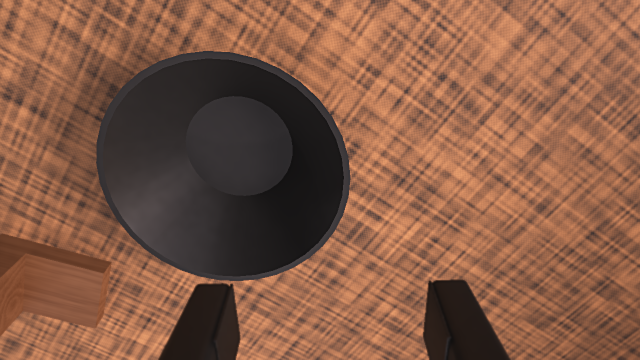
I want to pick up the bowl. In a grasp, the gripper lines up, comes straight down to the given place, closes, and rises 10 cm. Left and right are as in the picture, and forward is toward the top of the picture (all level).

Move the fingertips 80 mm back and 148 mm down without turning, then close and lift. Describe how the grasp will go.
A finger hits the bowl on the way in.

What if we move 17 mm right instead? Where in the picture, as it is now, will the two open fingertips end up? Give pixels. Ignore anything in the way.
[298, 312] and [487, 309]

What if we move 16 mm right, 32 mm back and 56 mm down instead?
[305, 275] and [428, 273]

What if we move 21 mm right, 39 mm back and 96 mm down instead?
[319, 237] and [420, 235]

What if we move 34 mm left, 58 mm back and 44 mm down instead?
[187, 344] and [308, 342]

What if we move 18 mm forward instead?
[231, 257] and [432, 254]

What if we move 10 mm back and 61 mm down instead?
[265, 224] and [391, 222]

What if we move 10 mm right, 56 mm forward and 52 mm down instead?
[281, 65] and [439, 61]
